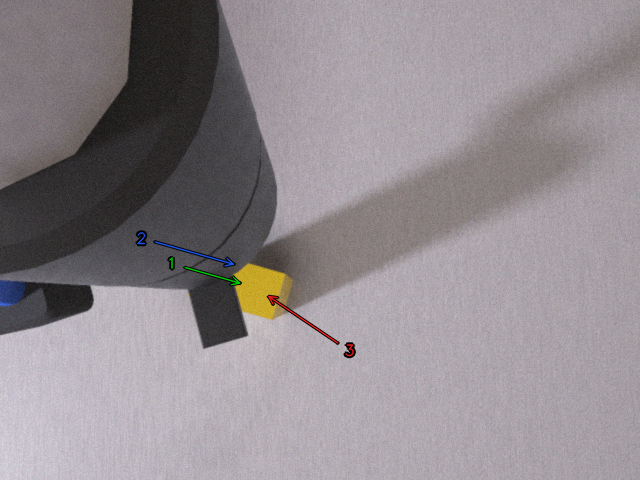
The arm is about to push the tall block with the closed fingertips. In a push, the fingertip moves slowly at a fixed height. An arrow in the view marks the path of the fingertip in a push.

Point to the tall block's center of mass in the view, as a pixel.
[248, 286]
